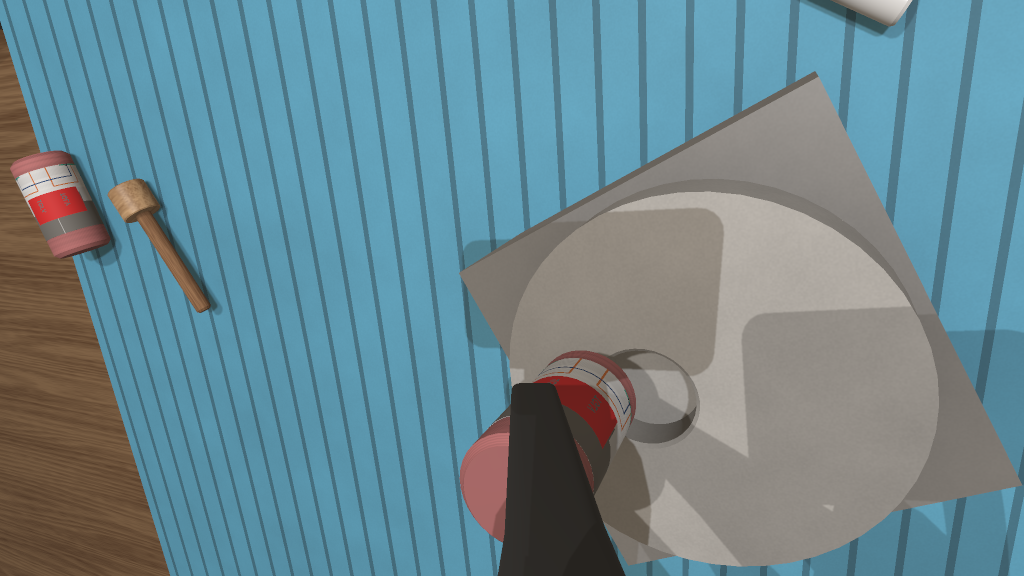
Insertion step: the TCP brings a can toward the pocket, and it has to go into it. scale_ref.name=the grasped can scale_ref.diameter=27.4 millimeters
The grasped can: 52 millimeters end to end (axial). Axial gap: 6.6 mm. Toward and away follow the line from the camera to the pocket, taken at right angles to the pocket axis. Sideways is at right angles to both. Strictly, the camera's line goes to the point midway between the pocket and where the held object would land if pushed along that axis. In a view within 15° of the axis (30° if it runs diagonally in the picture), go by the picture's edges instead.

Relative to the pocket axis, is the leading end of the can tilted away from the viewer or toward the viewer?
away
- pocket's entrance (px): (642, 399)
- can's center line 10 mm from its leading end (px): (577, 410)
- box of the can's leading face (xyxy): [549, 354, 630, 433]
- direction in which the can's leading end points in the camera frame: [0.39, -0.26, 0.88]
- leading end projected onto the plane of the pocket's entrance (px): (595, 383)
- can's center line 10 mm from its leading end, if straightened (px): (577, 412)
